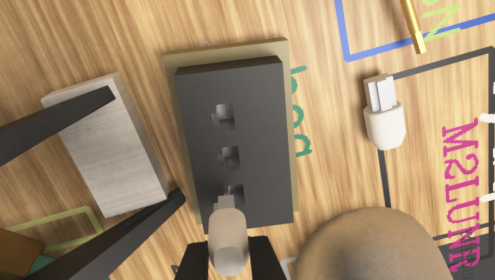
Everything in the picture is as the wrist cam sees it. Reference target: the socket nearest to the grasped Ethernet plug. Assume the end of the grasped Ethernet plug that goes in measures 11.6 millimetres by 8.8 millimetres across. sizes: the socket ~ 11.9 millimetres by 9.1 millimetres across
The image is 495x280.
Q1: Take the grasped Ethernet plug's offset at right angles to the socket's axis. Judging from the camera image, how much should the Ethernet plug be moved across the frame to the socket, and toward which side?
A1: 5 mm toward the right
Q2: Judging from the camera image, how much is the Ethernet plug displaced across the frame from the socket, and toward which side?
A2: 5 mm toward the left
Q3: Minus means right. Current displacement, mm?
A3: 5 mm
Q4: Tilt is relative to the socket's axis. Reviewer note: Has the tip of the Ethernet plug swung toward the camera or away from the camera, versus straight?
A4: The tip has swung 2° away from the camera.
